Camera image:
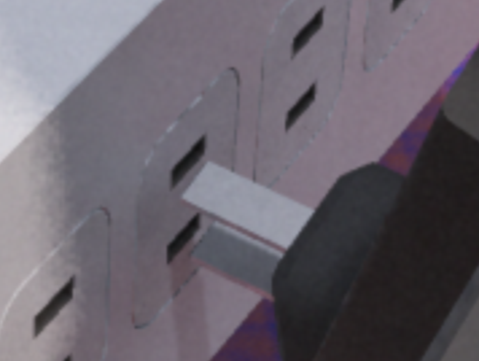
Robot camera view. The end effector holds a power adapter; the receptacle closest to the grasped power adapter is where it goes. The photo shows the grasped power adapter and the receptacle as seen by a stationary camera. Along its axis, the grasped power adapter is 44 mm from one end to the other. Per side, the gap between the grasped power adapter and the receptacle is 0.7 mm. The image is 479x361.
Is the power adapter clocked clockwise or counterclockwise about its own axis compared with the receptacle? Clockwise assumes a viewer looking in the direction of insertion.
Counterclockwise
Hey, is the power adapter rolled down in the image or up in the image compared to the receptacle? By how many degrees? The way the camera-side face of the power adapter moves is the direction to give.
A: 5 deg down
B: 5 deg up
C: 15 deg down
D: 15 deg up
C
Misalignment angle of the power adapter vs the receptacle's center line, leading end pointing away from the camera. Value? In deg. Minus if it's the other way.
1
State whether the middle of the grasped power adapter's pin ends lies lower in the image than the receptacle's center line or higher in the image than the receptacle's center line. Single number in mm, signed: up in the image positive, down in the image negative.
-1
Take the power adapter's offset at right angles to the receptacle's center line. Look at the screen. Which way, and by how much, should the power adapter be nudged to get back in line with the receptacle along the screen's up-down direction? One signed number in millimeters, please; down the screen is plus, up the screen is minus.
-1 mm
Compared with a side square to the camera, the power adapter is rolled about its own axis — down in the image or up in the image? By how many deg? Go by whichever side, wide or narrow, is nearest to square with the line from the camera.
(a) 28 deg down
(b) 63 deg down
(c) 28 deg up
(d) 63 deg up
c
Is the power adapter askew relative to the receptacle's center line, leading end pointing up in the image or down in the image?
Up
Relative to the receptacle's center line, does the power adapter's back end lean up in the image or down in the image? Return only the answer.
Down
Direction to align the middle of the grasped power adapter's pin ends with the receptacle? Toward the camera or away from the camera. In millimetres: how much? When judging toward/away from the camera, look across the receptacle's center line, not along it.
1 mm away
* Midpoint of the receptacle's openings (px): (186, 199)
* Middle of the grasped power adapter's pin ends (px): (197, 210)
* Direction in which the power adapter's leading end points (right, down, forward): [-0.81, -0.39, 0.43]
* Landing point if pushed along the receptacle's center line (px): (180, 203)
